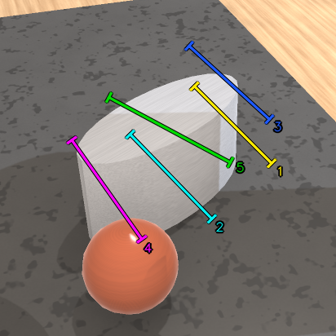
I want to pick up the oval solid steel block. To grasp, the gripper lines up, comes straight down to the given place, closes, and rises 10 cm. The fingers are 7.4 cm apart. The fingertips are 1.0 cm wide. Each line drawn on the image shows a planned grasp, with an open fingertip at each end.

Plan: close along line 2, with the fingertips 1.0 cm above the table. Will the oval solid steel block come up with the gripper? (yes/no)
yes
